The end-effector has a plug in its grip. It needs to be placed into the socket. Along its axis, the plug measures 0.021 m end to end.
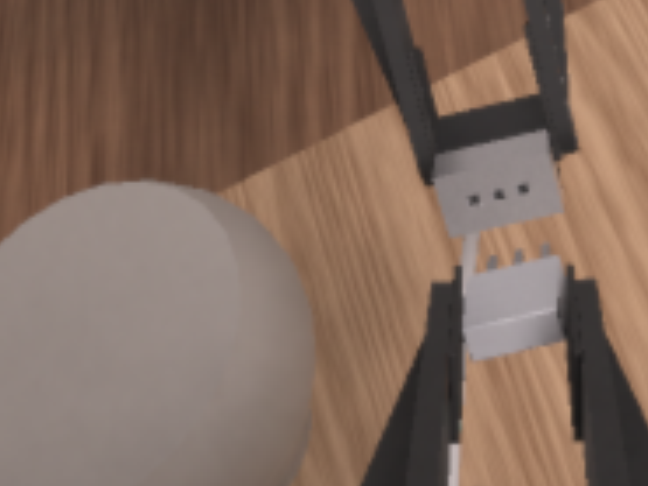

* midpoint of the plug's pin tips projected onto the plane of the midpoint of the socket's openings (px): (518, 199)
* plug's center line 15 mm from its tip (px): (515, 310)
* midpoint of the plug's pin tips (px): (519, 253)
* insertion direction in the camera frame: [0.00, -0.33, 0.95]
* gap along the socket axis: 16.4 mm
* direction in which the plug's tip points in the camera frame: [0.04, -0.33, 0.94]
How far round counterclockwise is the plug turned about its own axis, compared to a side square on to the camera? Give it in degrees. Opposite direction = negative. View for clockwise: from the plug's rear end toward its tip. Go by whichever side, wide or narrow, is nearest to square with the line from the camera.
19
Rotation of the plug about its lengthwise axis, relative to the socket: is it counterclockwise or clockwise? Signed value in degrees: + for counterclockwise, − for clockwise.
2
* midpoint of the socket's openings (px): (498, 195)
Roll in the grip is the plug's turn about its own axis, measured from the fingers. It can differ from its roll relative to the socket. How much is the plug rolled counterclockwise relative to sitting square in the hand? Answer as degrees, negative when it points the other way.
15
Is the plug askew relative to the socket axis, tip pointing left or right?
right
